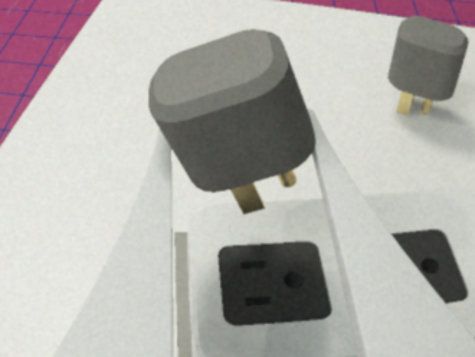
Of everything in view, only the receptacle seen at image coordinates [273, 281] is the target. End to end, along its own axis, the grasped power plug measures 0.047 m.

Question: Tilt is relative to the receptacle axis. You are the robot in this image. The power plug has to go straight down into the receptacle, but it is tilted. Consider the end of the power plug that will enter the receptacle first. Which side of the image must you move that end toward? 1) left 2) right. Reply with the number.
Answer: 1
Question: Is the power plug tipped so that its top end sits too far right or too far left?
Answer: left
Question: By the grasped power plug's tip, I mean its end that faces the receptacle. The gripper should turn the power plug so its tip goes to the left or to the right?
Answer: So the tip goes to the left.
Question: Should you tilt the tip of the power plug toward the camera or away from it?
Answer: toward
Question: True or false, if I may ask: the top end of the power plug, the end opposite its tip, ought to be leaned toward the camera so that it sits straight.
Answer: False
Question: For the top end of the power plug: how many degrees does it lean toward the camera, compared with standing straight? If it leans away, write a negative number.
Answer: +7°
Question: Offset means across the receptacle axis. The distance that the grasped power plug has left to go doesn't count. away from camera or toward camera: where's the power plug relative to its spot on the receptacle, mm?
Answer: away from camera, 17.2 mm
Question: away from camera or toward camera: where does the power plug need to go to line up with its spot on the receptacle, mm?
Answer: toward camera, 17.2 mm
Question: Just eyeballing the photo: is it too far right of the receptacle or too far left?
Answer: It's too far left.
